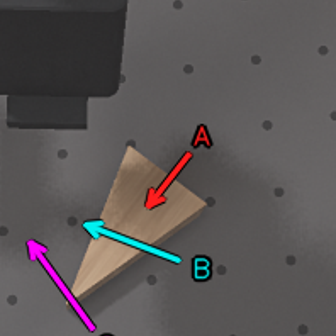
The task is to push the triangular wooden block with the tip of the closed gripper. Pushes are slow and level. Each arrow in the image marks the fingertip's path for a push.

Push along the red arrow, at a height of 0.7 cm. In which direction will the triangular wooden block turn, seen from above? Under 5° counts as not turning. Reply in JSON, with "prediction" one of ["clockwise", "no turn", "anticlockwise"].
{"prediction": "no turn"}
